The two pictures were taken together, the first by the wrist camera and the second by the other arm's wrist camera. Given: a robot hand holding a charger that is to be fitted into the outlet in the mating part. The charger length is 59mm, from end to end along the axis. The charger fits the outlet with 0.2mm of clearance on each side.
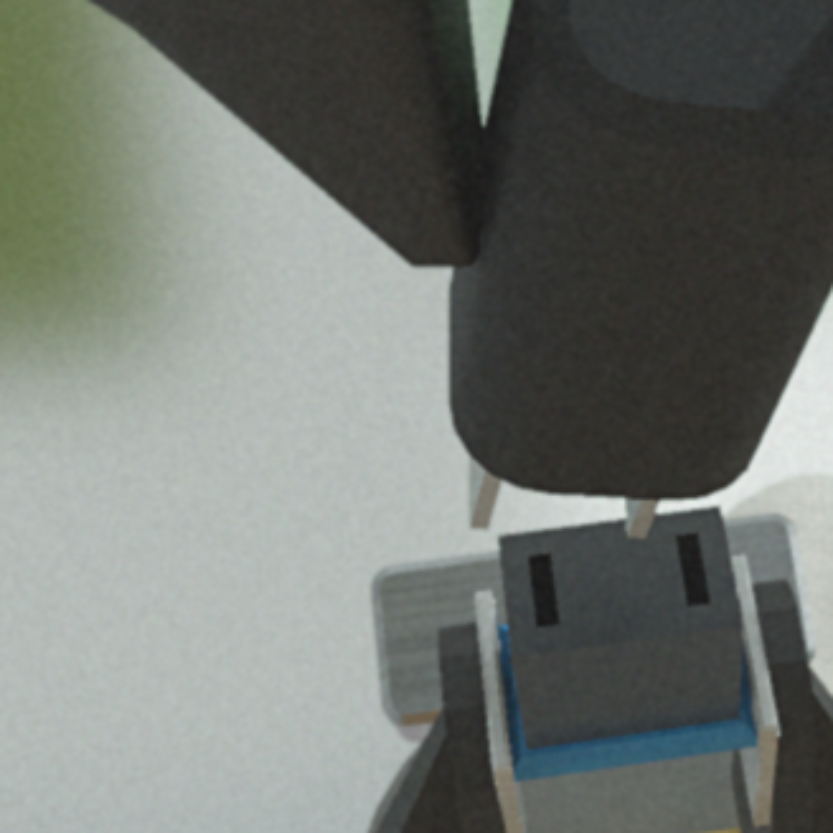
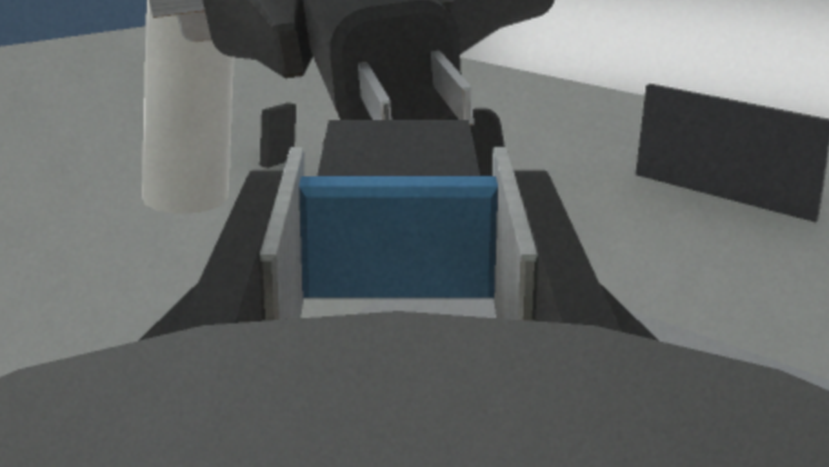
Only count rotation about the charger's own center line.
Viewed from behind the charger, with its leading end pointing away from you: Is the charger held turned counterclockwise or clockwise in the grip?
counterclockwise

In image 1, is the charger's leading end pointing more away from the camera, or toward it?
away

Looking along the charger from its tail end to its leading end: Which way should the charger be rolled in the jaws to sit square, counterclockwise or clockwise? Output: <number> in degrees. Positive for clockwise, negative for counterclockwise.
3
